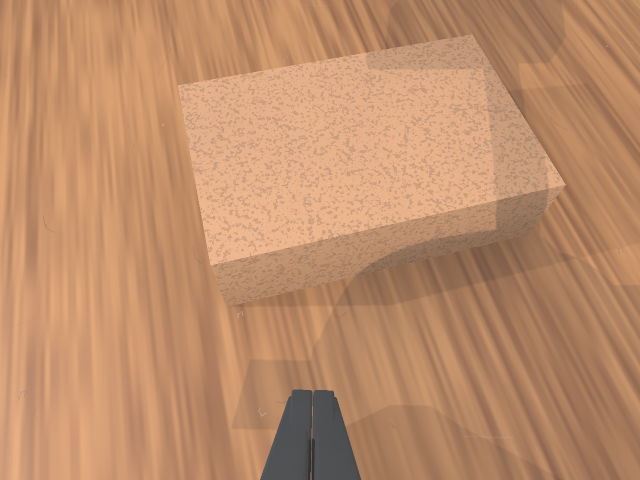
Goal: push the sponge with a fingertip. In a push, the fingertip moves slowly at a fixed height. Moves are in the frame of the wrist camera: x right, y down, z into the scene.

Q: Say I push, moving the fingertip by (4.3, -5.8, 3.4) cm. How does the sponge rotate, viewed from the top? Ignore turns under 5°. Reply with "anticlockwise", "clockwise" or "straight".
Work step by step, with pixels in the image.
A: The push goes from (312, 420) to (438, 214).
In the image, it goes mostly up.
The center of mass is at (357, 161). Projected to the push's height, it's at (355, 173).
The push's line passes right of the center of mass.
Pushing up, right of the center of mass, turns it counterclockwise.
Answer: anticlockwise
